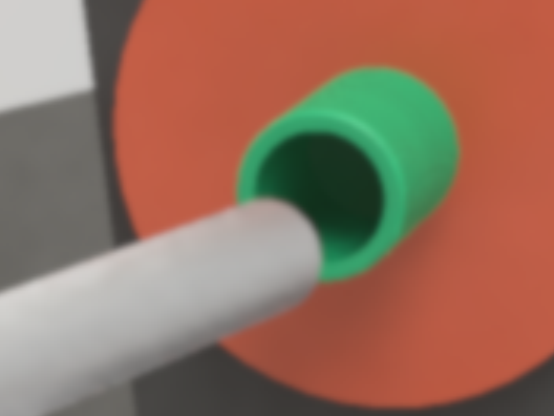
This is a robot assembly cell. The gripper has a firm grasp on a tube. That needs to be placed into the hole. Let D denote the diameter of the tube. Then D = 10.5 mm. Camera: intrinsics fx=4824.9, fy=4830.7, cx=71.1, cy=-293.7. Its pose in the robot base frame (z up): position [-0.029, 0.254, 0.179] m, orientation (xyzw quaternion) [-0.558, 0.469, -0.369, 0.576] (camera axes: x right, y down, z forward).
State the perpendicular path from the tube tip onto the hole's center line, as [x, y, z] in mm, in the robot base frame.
[0.0, 2.0, 0.2]
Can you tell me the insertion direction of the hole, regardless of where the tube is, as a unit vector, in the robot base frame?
[1.00, 0.00, 0.00]
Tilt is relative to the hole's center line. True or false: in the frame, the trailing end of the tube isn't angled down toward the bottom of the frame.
True
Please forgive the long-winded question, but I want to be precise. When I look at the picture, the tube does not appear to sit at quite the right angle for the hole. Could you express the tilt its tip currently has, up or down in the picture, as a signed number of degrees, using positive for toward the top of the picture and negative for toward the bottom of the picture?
-3°
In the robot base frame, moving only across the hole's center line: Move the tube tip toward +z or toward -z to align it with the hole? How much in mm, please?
+z, 0.2 mm
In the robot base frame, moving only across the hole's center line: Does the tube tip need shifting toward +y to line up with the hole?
yes
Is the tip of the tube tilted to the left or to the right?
The tip is tilted to the right.
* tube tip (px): (267, 256)
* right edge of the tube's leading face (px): (320, 261)
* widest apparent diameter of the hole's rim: 136 px
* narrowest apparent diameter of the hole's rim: 128 px
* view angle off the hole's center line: 18°
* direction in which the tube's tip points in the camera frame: [0.42, -0.05, 0.91]
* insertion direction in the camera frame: [0.29, -0.10, 0.95]
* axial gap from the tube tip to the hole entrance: 28.1 mm
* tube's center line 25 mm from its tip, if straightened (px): (196, 315)
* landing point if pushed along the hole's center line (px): (339, 197)
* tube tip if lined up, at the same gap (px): (246, 256)
